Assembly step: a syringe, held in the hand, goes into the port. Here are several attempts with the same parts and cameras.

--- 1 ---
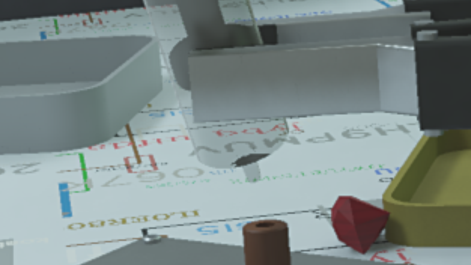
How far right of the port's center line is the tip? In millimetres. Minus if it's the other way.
-2

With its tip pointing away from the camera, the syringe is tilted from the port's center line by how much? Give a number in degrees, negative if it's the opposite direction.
+18

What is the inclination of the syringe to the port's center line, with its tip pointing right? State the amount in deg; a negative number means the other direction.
+11

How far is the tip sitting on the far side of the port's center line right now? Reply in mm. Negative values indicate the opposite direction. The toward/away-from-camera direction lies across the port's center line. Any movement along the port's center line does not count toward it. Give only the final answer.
+1

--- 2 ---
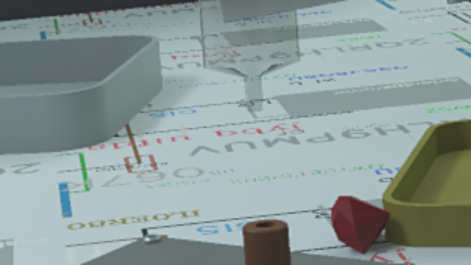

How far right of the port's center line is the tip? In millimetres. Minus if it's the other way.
0

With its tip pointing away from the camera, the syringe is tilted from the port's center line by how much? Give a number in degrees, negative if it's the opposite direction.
-11

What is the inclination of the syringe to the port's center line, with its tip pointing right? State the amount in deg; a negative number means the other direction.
0

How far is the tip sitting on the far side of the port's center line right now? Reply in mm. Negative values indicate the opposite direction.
-2

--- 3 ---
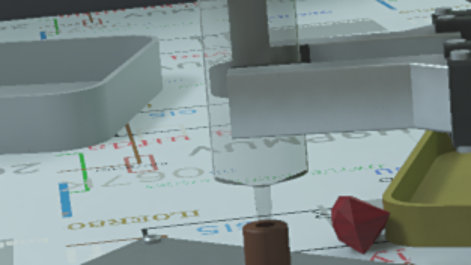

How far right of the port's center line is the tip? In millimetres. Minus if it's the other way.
0

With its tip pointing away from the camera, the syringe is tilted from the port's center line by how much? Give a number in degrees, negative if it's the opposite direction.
0

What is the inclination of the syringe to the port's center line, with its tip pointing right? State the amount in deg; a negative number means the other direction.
0

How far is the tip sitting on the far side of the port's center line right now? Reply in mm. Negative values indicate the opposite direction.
0

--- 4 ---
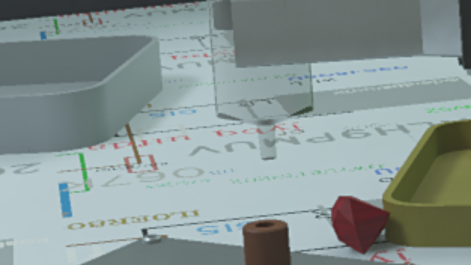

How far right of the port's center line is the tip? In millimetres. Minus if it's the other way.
+2

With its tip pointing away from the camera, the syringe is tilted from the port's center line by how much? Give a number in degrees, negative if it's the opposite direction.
-3

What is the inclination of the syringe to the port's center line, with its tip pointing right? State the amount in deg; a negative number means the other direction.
0

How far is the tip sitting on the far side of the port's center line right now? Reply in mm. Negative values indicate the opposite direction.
-9

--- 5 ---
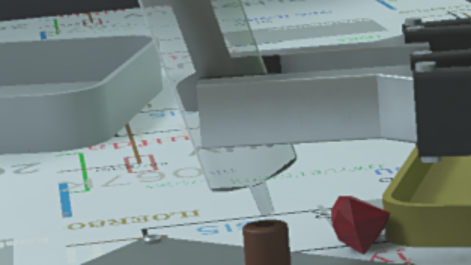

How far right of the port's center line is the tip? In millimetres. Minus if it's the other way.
+1

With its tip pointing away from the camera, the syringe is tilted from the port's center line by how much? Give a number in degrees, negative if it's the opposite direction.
+3

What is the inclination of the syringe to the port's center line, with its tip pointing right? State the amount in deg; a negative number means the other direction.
+15

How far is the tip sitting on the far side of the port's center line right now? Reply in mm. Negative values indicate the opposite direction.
+7

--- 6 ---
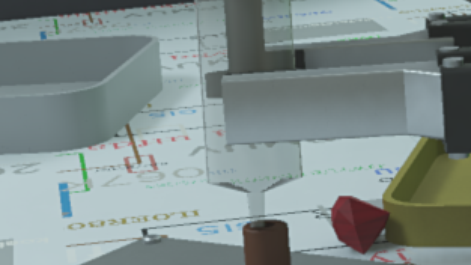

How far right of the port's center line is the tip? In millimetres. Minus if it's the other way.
-2

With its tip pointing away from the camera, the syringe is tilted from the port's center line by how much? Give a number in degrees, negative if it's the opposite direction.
-13

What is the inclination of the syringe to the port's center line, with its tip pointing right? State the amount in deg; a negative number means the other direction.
-1

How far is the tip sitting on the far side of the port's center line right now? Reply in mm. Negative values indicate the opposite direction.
-3

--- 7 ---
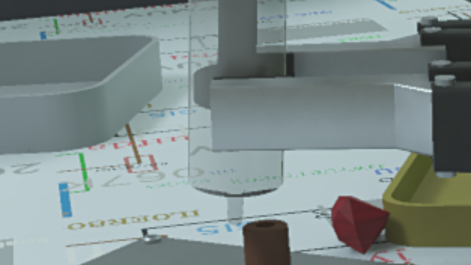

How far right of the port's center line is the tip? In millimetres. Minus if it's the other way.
-7

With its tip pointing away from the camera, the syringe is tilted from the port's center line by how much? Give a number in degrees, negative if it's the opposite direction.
+8

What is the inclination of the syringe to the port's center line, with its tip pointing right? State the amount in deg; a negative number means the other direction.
-5

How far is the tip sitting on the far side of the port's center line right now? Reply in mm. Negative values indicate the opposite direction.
+3

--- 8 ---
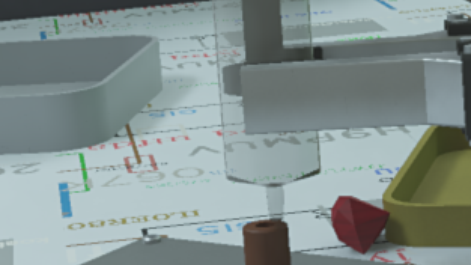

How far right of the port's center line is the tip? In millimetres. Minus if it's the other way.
+3

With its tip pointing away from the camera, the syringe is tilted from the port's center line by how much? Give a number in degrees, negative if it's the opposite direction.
-2

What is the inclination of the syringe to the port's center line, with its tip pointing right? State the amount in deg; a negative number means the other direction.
0

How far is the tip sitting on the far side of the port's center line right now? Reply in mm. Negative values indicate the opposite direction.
0
